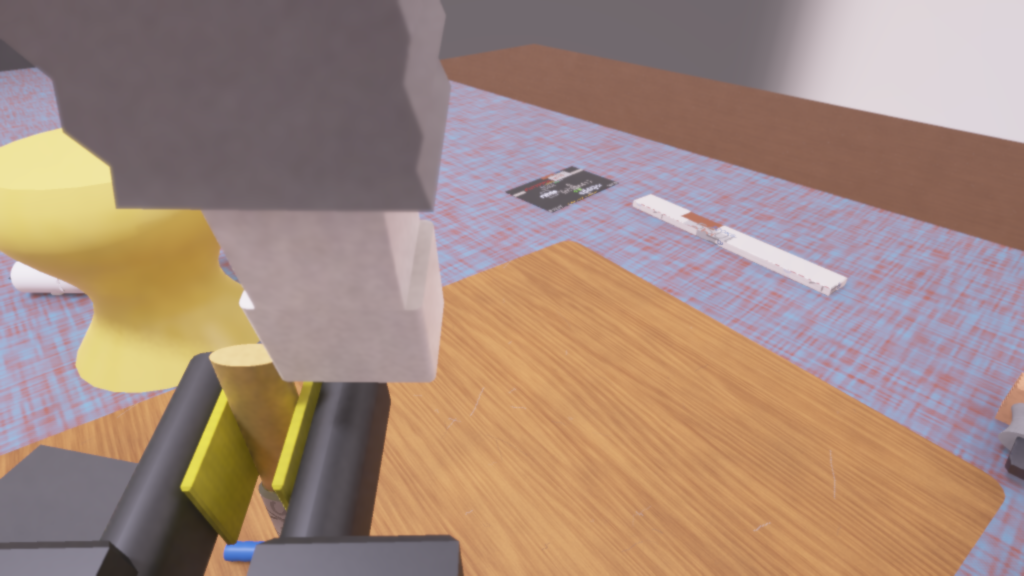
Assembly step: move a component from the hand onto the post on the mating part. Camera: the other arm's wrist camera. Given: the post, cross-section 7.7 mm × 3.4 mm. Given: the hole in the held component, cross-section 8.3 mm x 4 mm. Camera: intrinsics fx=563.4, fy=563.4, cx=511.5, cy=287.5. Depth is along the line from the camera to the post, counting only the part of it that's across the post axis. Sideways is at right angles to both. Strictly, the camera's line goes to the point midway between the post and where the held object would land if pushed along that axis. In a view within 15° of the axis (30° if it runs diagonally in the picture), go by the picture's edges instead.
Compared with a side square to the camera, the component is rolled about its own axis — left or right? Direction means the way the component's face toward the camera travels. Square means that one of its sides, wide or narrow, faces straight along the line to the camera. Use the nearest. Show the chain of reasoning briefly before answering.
Across its leading end, its midline runs from (294, 337) to (440, 339)
Square to the camera, that would run from (293, 362) to (436, 316)
So it's rolled about 23° left
Answer: Left

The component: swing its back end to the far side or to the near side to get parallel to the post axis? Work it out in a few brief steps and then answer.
If it were straight, the component would be seen about 50° from end-on
It's seen about 38° from end-on
Its back end leans 50 - 38 = 12° to the near side, so its leading end points to the far side
Answer: Far side

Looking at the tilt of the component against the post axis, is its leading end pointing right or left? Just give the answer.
Right
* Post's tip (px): (247, 354)
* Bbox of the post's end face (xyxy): [209, 344, 284, 366]
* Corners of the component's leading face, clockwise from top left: (307, 297), (444, 299), (435, 384), (280, 382)
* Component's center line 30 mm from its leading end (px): (280, 64)
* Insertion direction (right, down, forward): [0.00, 0.81, 0.59]
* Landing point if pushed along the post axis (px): (369, 348)
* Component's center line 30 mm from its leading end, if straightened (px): (306, 27)
